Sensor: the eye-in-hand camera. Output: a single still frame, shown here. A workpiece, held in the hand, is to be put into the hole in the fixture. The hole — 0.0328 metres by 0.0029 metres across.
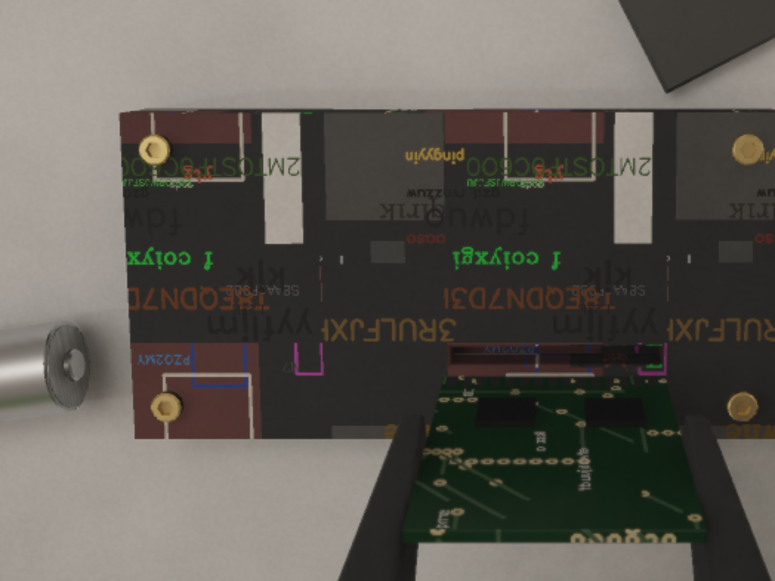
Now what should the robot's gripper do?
Tilt the workpiece's back end 4° toward the camera, pivoting on its leading end. Then push it straight in.
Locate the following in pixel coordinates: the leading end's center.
(554, 380)
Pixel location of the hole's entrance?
(556, 356)
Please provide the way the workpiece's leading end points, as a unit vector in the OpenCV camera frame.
[0.00, -0.19, 0.98]
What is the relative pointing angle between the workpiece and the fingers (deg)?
30°
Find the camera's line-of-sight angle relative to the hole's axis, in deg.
17°
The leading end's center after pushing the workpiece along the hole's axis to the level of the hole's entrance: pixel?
(554, 356)
